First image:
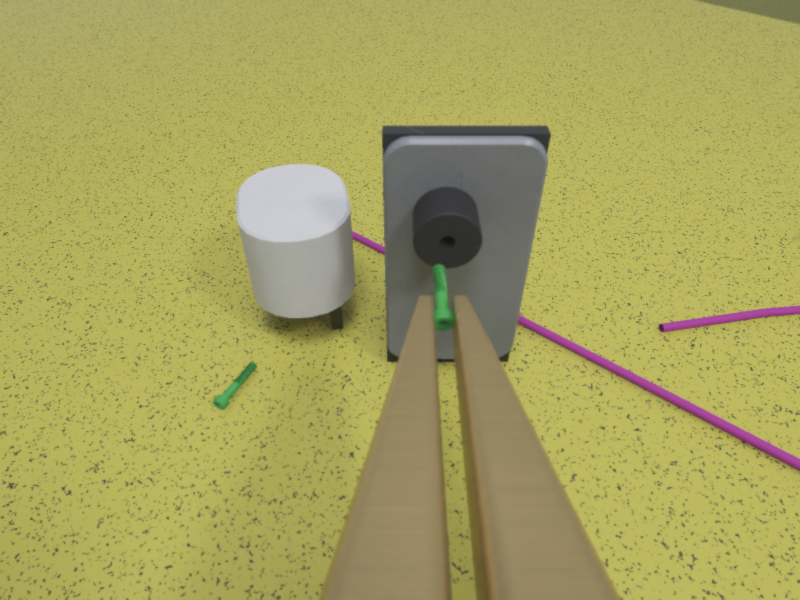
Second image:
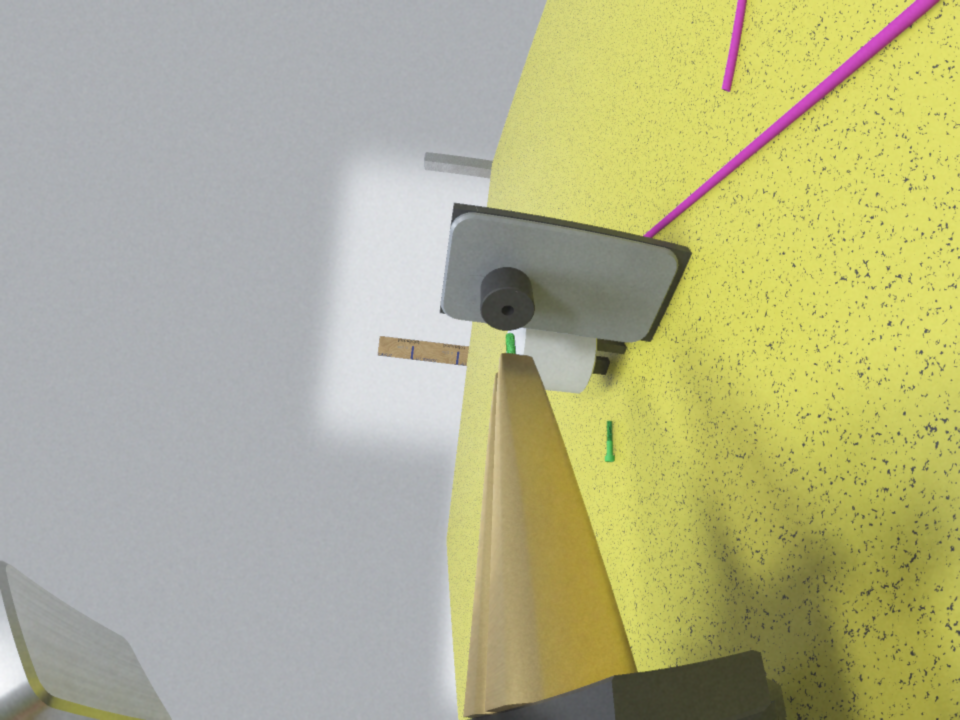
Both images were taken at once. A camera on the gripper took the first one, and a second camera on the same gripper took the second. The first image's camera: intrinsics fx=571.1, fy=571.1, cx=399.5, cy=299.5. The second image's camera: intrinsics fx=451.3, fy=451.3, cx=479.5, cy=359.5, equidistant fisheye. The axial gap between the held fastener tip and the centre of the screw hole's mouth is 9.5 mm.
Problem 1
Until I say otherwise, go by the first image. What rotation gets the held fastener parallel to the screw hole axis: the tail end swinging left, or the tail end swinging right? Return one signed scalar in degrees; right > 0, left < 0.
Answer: 0
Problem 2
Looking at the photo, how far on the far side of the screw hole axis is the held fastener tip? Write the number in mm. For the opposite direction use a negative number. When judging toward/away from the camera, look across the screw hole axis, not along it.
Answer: 0.5
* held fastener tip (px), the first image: (439, 269)
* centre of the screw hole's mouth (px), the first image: (447, 242)
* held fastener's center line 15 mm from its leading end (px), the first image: (442, 312)
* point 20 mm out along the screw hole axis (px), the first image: (453, 295)
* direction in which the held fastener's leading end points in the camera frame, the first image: [0.00, -0.68, 0.74]
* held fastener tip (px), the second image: (510, 336)
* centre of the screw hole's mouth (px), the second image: (507, 310)
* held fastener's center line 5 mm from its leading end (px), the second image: (510, 346)
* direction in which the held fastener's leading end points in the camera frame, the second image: [0.00, -0.68, 0.74]
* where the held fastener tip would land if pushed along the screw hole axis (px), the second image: (508, 317)
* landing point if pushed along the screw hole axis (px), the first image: (437, 245)
